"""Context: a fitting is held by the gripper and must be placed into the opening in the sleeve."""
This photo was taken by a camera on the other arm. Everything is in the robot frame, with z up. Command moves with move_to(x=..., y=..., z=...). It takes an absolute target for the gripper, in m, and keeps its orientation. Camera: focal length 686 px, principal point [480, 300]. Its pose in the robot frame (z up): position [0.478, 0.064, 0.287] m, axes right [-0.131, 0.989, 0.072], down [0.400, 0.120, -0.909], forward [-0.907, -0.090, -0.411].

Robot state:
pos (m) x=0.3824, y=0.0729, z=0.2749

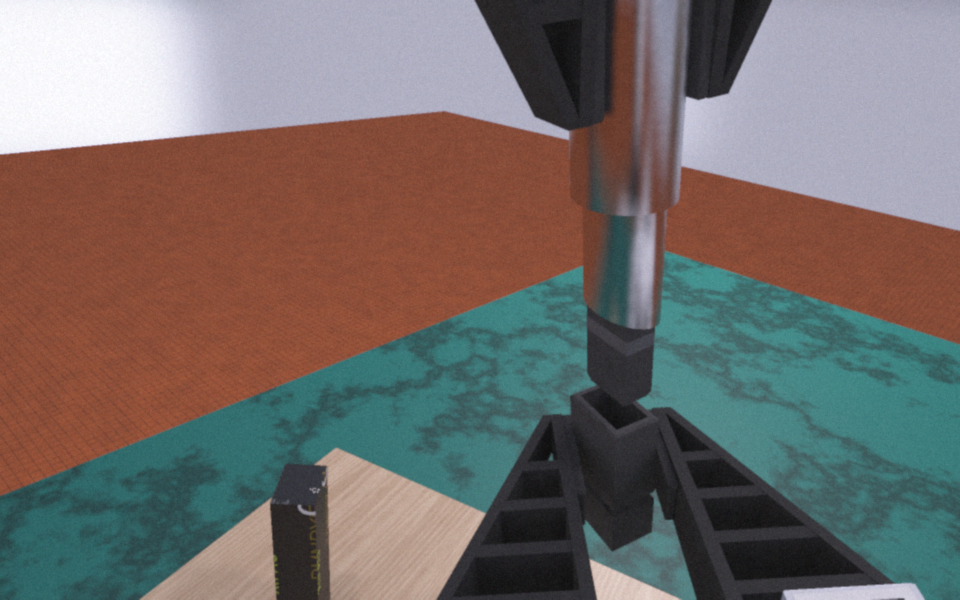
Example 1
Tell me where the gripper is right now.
x=0.3824, y=0.0729, z=0.2749
